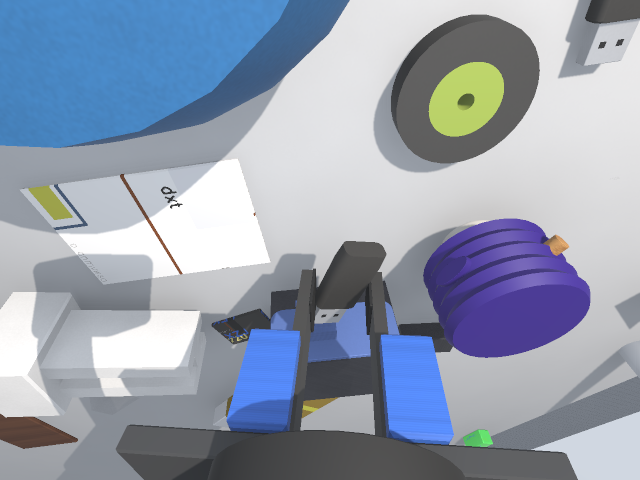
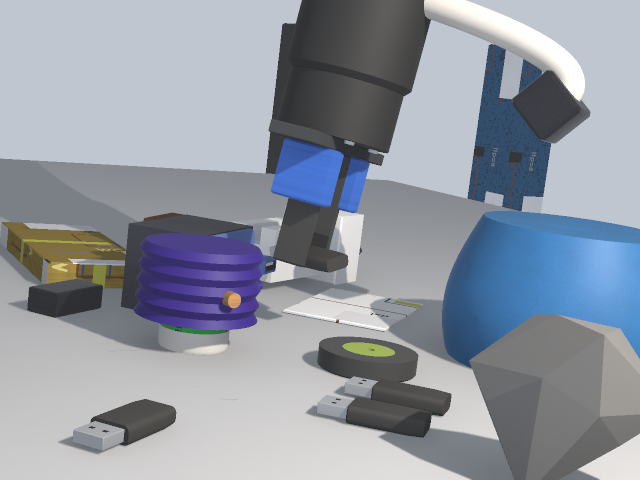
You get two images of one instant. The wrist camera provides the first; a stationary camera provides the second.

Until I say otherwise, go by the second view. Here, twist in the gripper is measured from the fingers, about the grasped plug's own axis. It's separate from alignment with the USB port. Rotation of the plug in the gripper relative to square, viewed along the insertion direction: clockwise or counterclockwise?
Counterclockwise
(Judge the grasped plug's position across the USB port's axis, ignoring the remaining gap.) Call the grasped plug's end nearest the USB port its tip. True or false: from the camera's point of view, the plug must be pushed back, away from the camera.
True
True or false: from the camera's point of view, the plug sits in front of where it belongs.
True
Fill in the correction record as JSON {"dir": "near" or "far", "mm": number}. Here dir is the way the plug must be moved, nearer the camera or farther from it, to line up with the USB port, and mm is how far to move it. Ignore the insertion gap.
{"dir": "far", "mm": 6.0}
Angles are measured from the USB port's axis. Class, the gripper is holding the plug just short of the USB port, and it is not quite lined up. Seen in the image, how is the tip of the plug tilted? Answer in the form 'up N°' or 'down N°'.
up 3°
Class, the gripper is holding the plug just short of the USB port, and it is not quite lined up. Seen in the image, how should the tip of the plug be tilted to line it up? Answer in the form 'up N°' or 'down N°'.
down 3°
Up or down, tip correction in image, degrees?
Down 3°
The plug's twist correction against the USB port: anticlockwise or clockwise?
The twist correction is clockwise.
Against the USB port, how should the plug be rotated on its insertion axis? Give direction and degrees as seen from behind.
Clockwise 10°
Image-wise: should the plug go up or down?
Down
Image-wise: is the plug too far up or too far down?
Too far up
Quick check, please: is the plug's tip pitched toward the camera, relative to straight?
No
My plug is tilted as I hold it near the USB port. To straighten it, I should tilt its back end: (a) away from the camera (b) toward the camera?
a
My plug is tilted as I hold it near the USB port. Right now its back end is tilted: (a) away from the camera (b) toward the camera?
b
